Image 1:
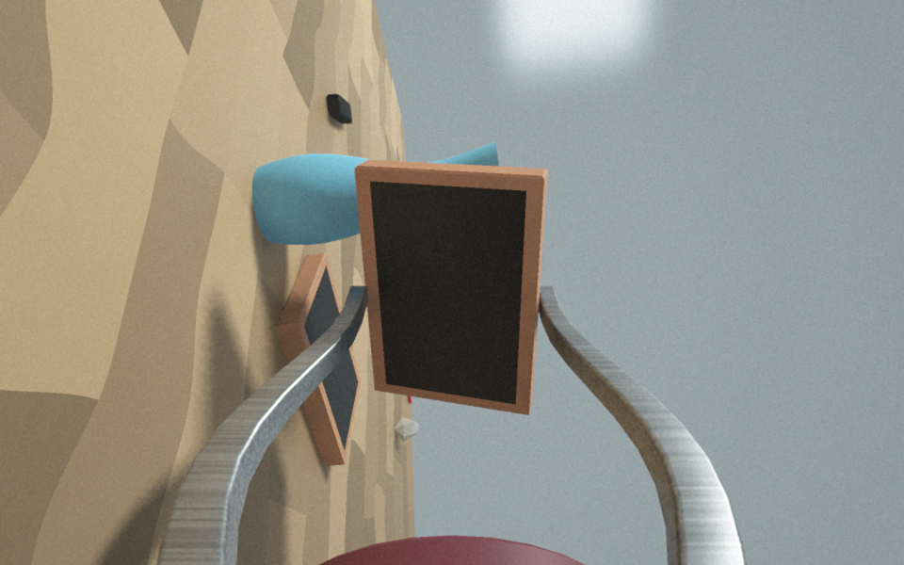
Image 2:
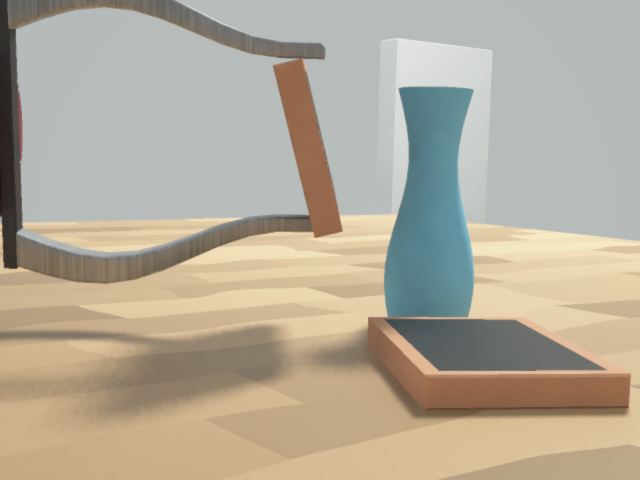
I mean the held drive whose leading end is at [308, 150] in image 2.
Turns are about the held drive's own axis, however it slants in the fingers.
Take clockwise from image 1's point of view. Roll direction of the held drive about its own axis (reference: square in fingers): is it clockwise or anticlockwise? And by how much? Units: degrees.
Clockwise, 15°
